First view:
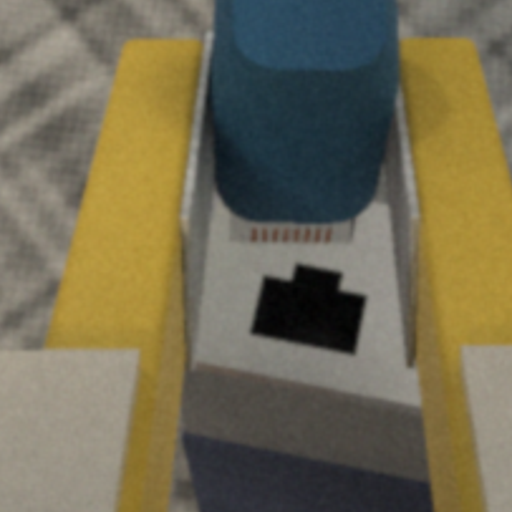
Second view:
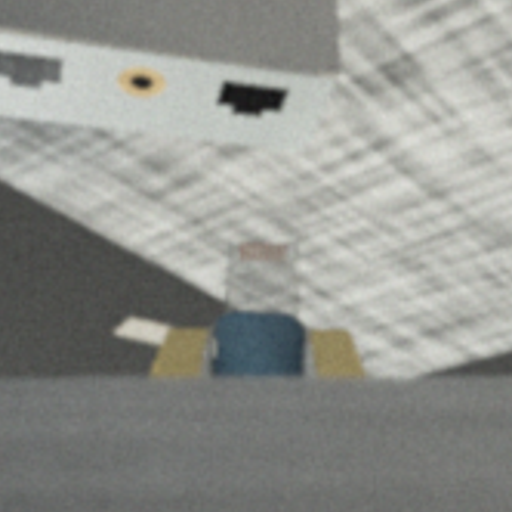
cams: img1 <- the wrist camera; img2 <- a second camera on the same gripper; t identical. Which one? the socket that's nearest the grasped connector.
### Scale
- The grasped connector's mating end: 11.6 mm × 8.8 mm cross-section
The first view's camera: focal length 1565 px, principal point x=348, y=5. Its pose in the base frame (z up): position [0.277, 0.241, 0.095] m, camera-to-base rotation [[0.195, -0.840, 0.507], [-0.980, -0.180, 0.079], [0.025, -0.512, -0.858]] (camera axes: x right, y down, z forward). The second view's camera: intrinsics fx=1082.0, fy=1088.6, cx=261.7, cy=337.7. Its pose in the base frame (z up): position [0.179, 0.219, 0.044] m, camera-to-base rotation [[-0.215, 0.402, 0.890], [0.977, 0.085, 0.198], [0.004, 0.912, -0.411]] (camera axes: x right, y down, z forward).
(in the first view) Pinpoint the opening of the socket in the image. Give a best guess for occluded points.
x=308, y=314
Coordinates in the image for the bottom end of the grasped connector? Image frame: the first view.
x=290, y=211
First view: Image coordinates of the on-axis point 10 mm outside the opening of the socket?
x=309, y=283
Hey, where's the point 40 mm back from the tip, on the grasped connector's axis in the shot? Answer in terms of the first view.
x=308, y=11
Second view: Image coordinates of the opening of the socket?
x=252, y=97
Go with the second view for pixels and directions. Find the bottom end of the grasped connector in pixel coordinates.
x=263, y=250
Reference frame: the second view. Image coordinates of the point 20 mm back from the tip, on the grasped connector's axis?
x=259, y=358
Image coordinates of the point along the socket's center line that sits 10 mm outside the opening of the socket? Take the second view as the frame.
x=252, y=143
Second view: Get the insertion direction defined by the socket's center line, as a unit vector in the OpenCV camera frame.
[0.00, -0.91, 0.41]
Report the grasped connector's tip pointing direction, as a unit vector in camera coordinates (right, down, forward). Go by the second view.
[0.04, -0.90, 0.44]
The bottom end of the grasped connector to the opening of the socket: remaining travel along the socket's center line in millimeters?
32 mm
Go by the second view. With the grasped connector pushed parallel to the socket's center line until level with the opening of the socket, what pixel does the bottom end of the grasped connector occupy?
x=262, y=93
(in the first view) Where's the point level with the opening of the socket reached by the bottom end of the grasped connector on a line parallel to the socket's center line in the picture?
x=292, y=324
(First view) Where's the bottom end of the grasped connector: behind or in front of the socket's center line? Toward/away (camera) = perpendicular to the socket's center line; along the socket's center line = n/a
in front
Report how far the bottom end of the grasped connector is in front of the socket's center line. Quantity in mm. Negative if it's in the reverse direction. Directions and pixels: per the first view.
1
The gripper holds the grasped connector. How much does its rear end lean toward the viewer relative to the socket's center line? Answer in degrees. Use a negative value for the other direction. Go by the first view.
2
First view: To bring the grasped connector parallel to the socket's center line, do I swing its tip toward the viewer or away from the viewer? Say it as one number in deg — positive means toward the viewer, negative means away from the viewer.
2
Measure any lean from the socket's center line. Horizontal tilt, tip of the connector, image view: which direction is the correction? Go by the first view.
Right
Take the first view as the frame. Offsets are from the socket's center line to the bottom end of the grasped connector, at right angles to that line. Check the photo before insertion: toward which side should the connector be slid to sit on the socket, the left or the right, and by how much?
The right, 2 mm
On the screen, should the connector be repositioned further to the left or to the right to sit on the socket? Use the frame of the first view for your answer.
It should be repositioned further to the right.
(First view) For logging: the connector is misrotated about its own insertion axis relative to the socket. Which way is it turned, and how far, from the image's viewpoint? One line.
counterclockwise 12 degrees
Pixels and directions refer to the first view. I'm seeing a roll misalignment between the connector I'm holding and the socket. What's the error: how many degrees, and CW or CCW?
12° CCW
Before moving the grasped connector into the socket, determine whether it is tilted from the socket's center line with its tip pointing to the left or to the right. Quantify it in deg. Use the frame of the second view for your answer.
right, 2°
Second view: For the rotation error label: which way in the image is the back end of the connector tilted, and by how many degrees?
Left, 2°
